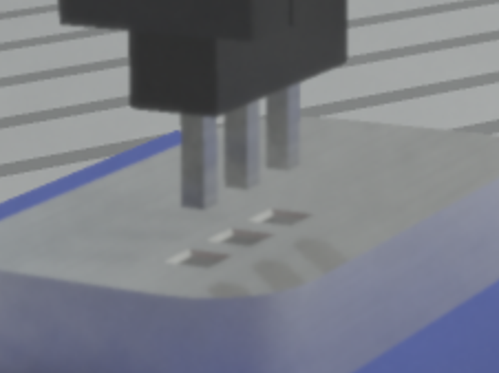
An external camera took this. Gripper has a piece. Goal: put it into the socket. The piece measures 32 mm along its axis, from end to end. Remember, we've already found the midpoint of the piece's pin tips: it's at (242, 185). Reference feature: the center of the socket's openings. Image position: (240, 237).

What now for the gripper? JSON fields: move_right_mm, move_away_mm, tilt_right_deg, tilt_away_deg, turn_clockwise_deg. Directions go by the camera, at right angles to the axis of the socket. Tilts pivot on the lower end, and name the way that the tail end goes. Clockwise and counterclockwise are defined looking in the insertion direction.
{"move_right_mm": -0.1, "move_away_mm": 0.5, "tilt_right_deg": 0, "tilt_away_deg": 0, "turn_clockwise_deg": 0}
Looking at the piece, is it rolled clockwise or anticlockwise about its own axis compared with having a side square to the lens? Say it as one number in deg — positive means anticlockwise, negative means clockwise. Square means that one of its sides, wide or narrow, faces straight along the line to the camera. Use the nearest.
-29
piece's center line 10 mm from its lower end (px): (241, 79)
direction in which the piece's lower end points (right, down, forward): [0.04, 0.91, 0.41]
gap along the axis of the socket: 5.1 mm
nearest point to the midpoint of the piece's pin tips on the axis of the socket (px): (240, 184)
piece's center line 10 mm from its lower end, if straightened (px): (241, 79)
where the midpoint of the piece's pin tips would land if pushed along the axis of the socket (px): (242, 238)
